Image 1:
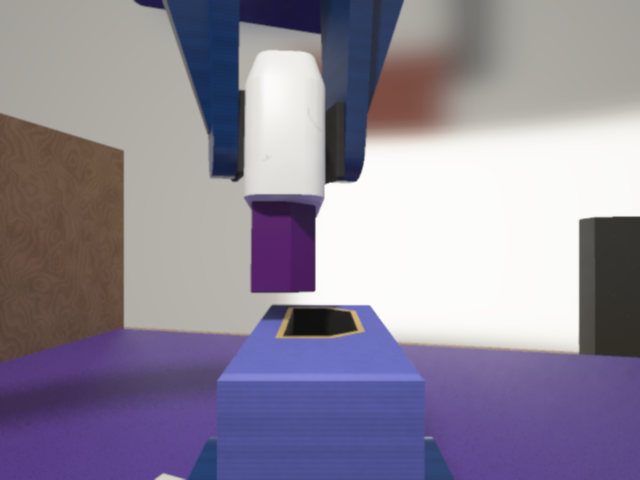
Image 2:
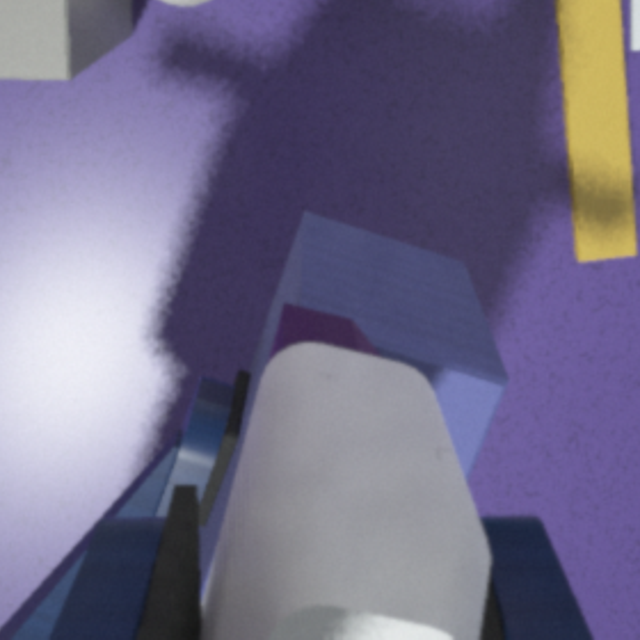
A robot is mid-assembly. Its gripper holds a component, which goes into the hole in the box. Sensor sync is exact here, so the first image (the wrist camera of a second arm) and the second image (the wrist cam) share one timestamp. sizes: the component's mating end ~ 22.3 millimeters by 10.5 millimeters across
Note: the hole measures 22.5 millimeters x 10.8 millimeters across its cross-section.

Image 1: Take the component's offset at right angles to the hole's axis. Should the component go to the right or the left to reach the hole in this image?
The right

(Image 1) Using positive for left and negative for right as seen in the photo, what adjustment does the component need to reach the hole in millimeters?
-6.3 mm

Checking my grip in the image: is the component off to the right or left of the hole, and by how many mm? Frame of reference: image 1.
Left, 6.3 mm

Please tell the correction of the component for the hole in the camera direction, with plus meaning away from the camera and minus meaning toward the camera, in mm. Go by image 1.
-8.3 mm

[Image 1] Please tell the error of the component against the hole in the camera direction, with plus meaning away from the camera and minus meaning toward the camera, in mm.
+8.3 mm

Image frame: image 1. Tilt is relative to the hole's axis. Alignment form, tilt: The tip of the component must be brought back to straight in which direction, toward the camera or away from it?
The tip must be brought back 6° away from the camera.
